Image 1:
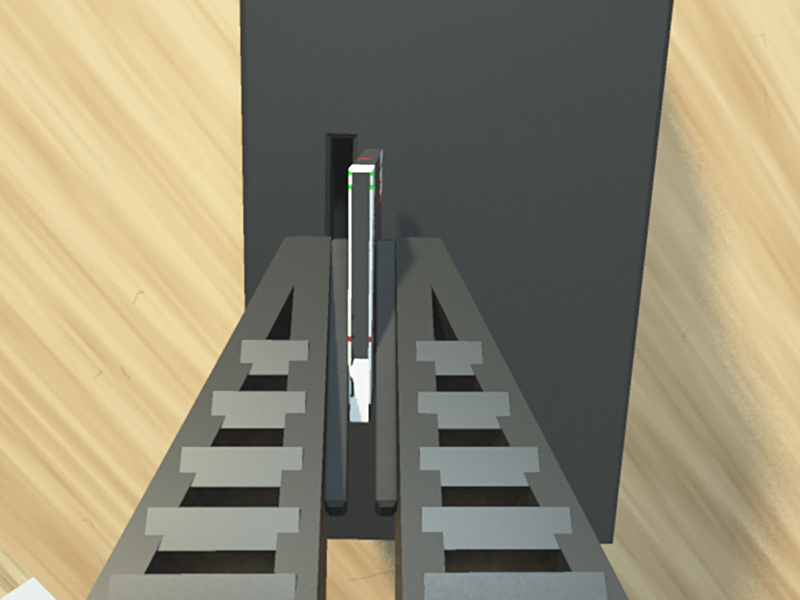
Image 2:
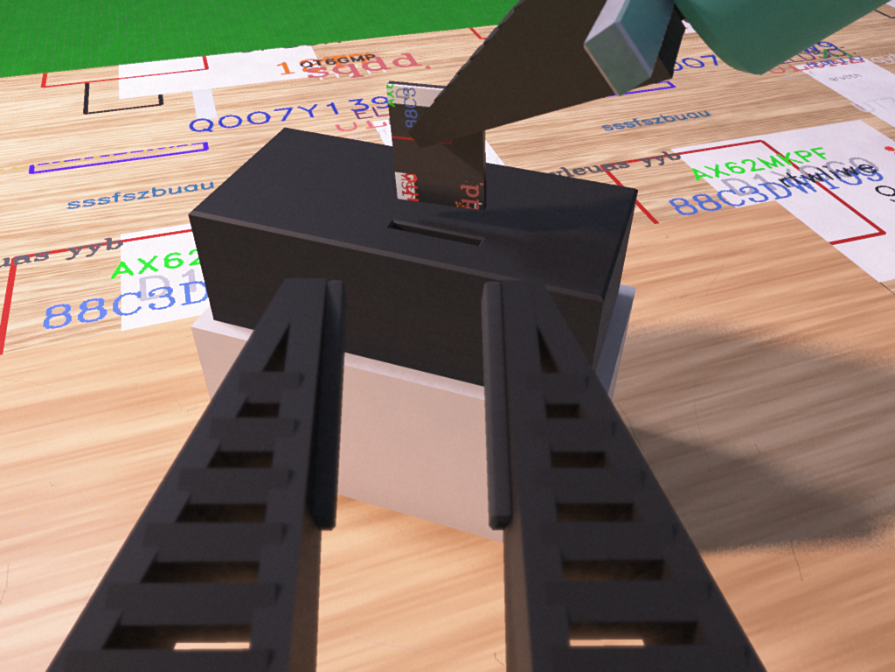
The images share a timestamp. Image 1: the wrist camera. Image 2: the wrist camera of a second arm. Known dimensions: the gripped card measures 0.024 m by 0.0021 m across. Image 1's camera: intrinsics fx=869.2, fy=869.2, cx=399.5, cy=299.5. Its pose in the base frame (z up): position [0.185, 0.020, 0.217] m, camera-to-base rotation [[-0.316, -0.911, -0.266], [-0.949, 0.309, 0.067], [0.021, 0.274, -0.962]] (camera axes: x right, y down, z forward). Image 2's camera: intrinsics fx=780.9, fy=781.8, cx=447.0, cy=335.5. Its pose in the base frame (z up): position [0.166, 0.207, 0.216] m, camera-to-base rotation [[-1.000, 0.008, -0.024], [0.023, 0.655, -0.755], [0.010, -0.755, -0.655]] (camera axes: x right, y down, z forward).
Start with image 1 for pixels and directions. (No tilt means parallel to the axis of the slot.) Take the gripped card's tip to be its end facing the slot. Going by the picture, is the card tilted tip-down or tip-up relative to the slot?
tip-down
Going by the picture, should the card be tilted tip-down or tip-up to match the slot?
tip-up
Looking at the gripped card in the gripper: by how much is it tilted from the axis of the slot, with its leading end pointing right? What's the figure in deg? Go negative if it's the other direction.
+2
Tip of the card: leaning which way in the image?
Right
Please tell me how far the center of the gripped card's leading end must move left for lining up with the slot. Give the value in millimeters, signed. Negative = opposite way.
+4
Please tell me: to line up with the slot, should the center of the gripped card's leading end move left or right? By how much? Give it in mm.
Left, 4 mm
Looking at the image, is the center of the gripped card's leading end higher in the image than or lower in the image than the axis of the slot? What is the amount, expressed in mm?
0 mm
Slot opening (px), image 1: (340, 231)
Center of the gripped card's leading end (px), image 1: (373, 244)
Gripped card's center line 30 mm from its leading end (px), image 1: (361, 295)
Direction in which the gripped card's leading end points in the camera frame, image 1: [0.01, -0.23, 0.97]
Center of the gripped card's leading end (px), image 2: (441, 203)
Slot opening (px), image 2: (435, 232)
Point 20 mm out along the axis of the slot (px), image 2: (435, 164)
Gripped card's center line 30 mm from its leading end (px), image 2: (435, 94)
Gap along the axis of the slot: 7 mm
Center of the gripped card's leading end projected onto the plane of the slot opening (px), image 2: (441, 224)
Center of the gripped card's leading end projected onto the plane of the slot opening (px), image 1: (373, 233)
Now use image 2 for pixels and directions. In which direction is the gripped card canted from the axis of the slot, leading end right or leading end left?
Right
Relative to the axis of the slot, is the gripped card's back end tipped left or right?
Left
